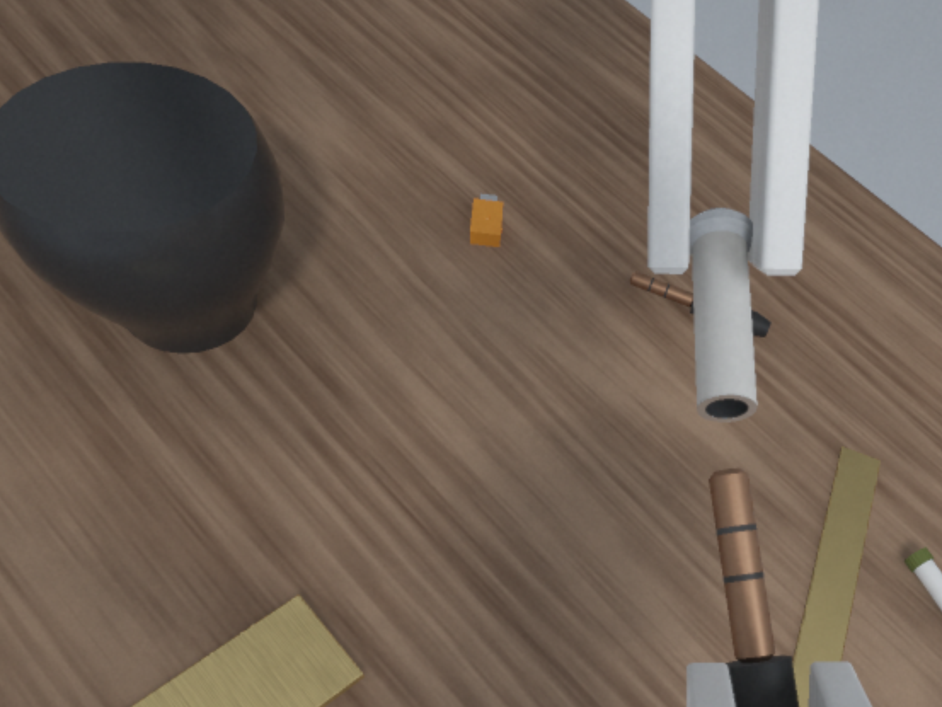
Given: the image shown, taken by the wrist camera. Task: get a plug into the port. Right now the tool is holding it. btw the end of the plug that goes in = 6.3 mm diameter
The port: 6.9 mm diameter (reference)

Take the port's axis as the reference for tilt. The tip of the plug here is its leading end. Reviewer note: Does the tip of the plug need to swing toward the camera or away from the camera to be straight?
The tip needs to swing 17° away from the camera.

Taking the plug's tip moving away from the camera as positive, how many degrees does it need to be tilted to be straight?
17°

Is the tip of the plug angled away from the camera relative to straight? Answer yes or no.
no

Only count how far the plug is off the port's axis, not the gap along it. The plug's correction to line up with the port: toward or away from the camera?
Toward

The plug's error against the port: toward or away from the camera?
Away

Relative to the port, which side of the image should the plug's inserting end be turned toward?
Right

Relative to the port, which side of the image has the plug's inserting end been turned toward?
Left
